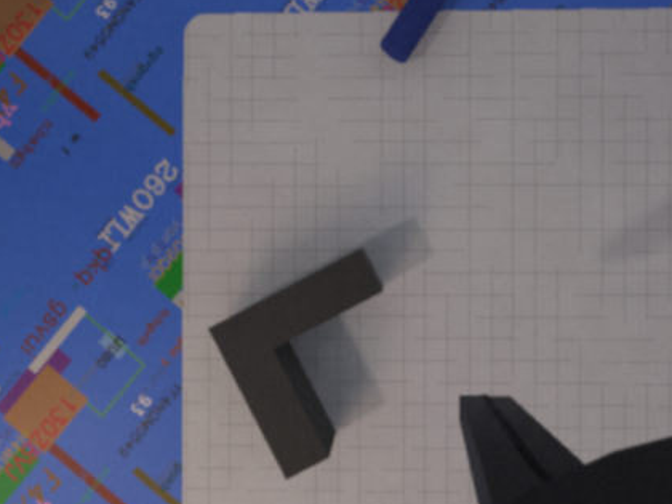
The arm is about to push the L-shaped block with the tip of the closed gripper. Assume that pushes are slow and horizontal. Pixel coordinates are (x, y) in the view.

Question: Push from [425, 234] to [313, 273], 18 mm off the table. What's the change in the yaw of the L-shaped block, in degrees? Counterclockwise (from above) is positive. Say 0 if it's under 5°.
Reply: 19
